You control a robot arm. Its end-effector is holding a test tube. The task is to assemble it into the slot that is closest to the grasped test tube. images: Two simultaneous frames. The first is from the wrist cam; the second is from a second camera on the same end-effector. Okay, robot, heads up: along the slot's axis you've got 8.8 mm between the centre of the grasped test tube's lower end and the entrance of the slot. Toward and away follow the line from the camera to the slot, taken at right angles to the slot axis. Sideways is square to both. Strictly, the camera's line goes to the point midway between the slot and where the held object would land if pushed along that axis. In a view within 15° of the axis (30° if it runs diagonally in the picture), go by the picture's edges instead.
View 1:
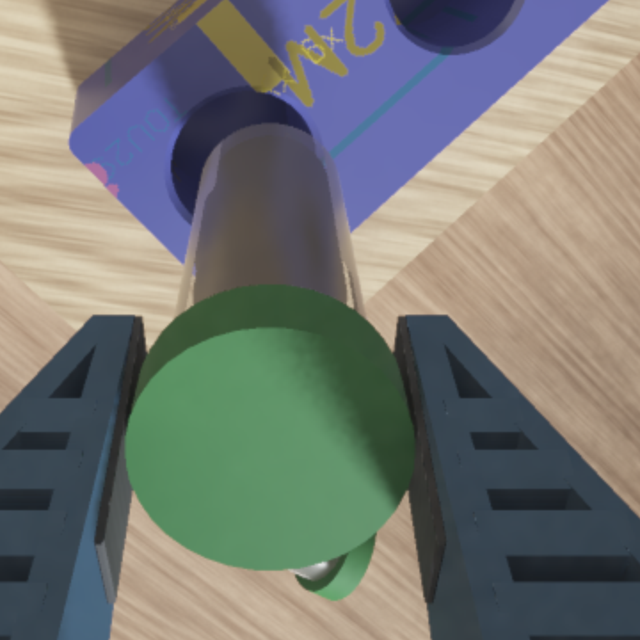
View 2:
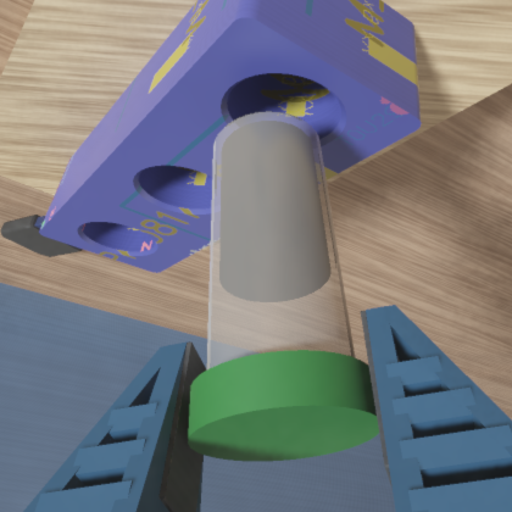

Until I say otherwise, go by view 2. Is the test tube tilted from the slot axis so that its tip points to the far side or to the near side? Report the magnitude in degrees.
Far side, 9 degrees
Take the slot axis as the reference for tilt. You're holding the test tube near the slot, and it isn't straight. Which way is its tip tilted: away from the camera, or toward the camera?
away
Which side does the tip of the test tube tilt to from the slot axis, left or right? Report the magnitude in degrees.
Left, 9 degrees
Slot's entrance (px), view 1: [245, 164]
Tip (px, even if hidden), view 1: [270, 186]
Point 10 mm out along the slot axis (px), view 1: [256, 186]
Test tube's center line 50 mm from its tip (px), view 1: [270, 410]
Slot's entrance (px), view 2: [283, 115]
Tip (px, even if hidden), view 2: [266, 146]
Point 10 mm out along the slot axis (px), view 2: [278, 152]
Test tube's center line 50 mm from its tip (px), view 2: [283, 394]
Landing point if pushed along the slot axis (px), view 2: [271, 114]
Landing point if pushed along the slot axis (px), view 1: [260, 167]
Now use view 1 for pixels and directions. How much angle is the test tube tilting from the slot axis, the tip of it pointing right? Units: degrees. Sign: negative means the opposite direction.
+13
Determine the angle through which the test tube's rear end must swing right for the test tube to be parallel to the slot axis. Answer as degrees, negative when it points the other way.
+13
